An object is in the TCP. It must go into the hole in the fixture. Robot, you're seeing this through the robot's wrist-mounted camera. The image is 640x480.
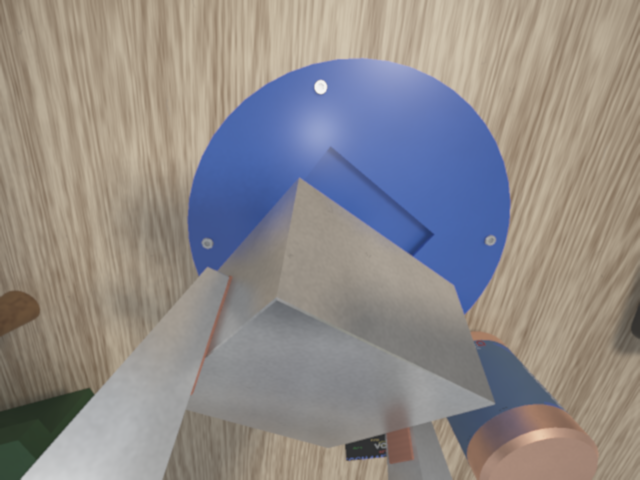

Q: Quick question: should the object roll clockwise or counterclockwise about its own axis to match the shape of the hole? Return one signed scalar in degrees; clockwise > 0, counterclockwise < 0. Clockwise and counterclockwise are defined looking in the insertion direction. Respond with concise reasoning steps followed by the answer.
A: Across its leading end, its midline runs from x=239, y=245 to x=383, y=322
Matched to the hole, that would run from x=239, y=245 to x=382, y=323
So it's rolled about 0°
Answer: 0
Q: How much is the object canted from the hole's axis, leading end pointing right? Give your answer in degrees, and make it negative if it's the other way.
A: 9
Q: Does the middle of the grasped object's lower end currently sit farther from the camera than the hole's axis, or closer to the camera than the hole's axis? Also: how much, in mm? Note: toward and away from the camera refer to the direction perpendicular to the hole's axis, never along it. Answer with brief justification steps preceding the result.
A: Leading end at x=319, y=289, hole at x=339, y=245
Gap along the axis ≈ 39.7 mm
Pushed straight in, it lands at x=315, y=241
Its miss has a component of 8.2 px closer to the camera
Scale that way ≈ 2.21 px/mm
Offset = 8.2 / 2.21 = 3.7 mm
Answer: 3.7 mm closer
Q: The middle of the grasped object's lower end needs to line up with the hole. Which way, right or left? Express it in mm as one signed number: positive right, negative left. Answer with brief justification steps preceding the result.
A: Leading end at x=319, y=289, hole at x=339, y=245
Gap along the axis ≈ 39.7 mm
Pushed straight in, it lands at x=315, y=241
Its miss has a component of 22.9 px left
Scale that way ≈ 2.37 px/mm
Offset = 22.9 / 2.37 = 9.7 mm
Answer: 9.7
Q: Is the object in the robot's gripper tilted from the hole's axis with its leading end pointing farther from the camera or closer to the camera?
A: Closer
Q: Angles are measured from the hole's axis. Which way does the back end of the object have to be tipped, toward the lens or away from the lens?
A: Toward the lens
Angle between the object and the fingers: 0°
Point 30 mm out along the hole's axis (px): x=349, y=278
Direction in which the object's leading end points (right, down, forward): [0.05, -0.68, 0.73]
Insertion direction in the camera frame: [-0.04, -0.35, 0.94]
